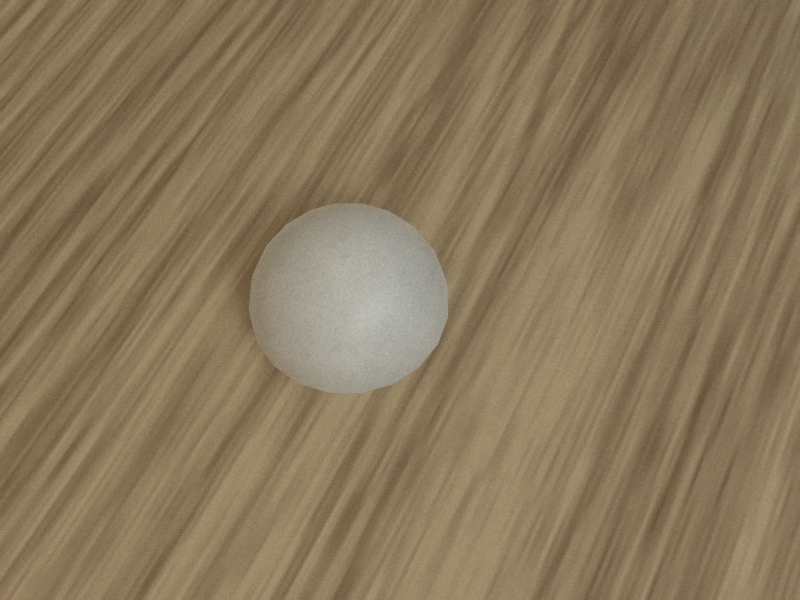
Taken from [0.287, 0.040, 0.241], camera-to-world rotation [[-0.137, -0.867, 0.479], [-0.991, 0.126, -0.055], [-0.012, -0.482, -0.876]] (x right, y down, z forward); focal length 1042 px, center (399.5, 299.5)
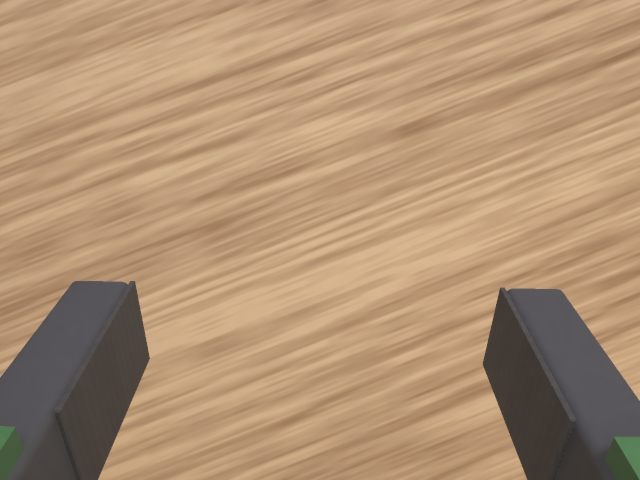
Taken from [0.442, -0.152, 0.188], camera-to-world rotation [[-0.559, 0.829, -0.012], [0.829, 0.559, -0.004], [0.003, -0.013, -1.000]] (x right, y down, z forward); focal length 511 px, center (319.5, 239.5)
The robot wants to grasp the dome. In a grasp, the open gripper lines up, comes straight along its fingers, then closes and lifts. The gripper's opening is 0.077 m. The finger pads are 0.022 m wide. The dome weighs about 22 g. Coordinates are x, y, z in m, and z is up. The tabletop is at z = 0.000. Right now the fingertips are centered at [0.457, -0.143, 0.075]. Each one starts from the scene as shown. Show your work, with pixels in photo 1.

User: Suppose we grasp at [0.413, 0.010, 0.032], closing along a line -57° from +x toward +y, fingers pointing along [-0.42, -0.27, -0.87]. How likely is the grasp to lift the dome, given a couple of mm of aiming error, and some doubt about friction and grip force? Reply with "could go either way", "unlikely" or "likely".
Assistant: Open fingertips: [335, 342] and [577, 158]
Their height above the table: 0.032 m
Way in: clear.
Between the pads: nothing. They close 0.003 m to the side of it.
Answer: unlikely

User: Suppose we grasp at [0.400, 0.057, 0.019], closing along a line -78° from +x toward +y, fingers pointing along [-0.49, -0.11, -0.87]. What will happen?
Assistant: Open fingertips: [115, 398] and [426, 296]
Their height above the table: 0.019 m
Way in: a finger hits the dome at [408, 251].
Answer: A finger hits the dome on the way in.
